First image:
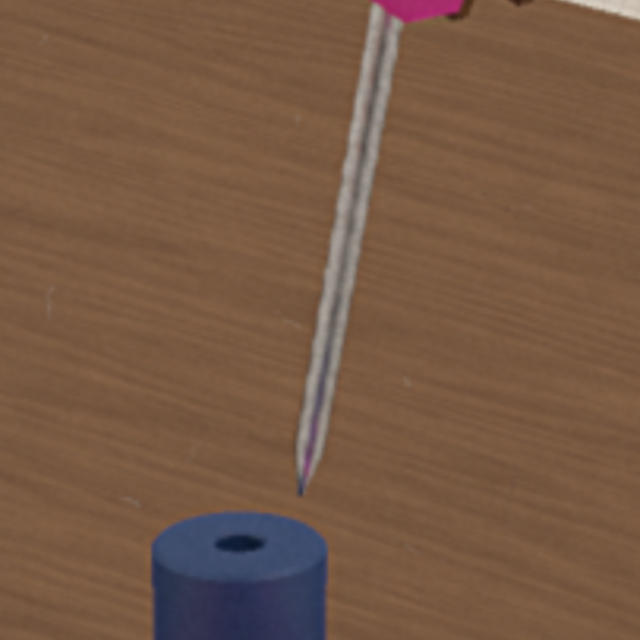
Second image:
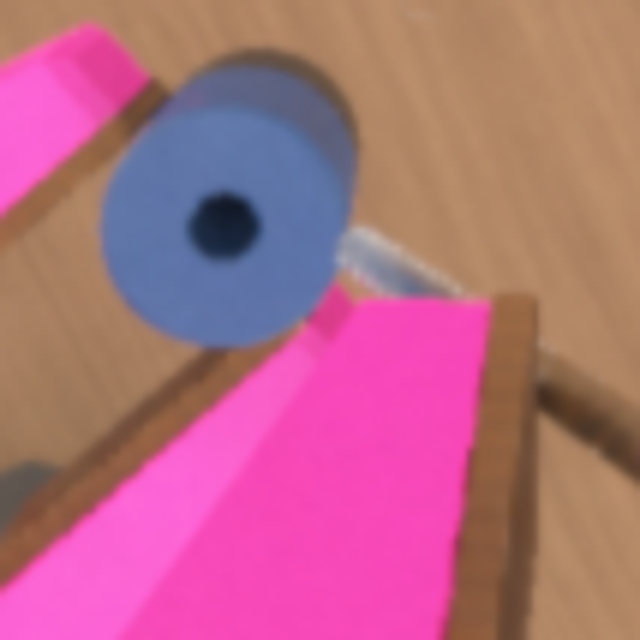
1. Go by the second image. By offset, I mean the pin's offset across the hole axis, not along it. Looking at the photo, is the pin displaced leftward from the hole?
No

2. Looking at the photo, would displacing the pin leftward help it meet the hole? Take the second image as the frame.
Yes

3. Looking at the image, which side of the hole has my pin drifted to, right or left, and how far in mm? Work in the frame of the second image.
Right, 6.6 mm

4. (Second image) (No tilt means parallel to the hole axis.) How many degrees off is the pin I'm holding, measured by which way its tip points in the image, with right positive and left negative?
-14°

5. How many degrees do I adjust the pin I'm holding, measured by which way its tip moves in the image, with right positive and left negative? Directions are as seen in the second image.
14°
